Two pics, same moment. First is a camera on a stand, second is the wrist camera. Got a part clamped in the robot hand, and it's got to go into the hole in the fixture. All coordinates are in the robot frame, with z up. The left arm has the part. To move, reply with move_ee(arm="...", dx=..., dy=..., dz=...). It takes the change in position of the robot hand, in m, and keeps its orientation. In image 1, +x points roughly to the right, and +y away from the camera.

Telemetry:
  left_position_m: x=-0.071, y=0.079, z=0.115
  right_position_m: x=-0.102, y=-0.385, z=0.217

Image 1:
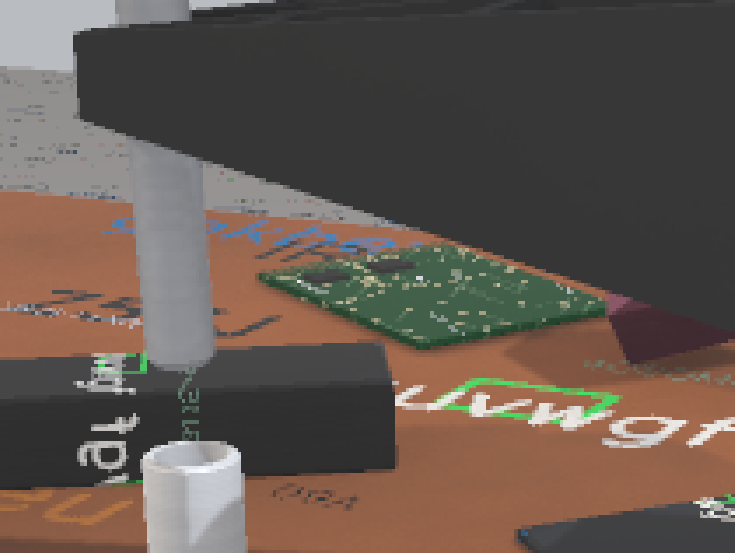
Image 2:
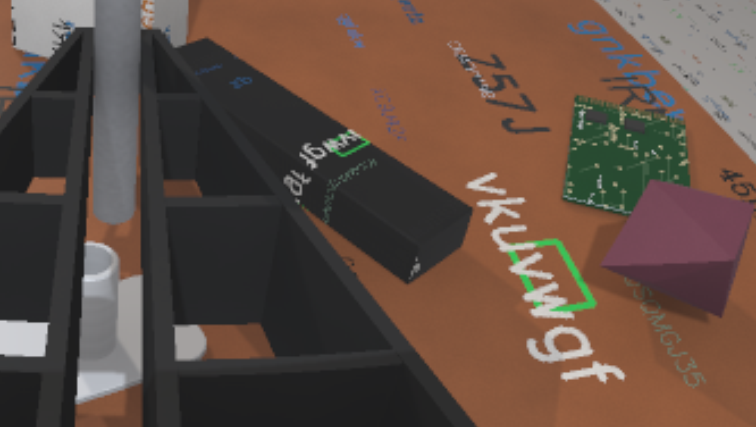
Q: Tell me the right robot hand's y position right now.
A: -0.385
